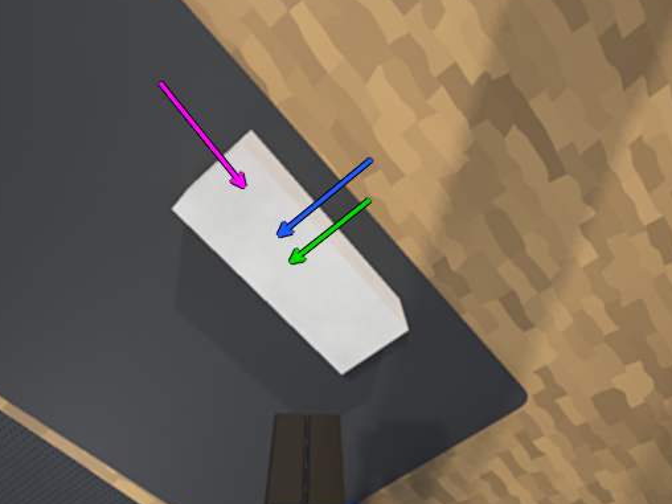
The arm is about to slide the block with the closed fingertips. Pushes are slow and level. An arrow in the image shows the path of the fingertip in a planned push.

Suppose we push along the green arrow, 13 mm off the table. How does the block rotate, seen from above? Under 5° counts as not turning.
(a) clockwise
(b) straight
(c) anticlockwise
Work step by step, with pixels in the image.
The push goes from [368, 200] to [291, 261].
In the image, it goes mostly left.
The center of mass is at [299, 259].
The push's line passes through the center of mass.
Pushing left, through the center of mass, slides it with almost no turn.
Answer: b
